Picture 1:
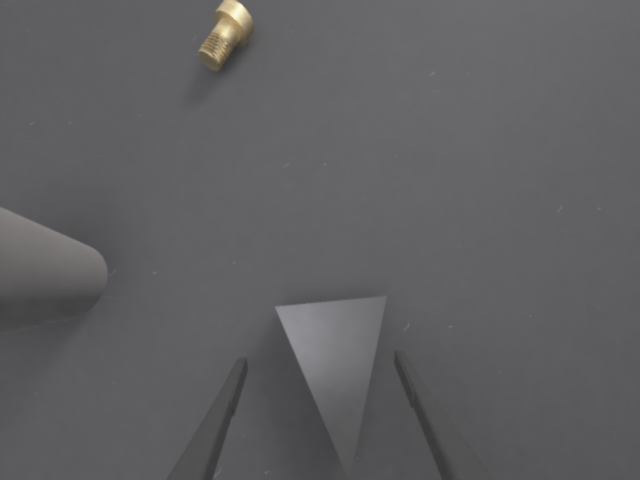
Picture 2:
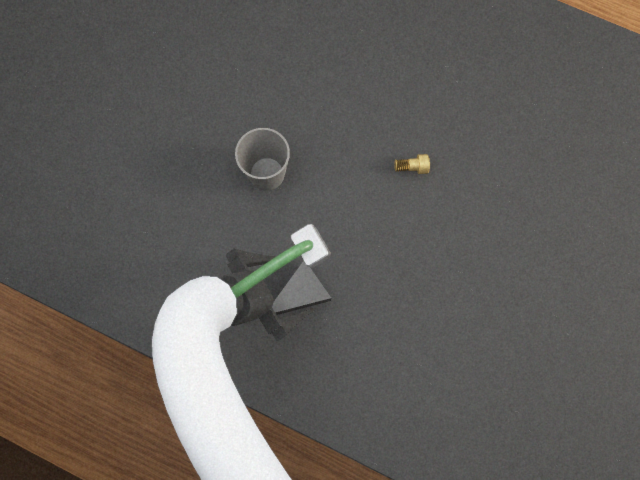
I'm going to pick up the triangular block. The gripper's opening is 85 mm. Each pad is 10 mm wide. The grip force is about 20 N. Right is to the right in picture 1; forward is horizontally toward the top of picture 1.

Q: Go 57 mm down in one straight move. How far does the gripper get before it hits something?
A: About 35 mm
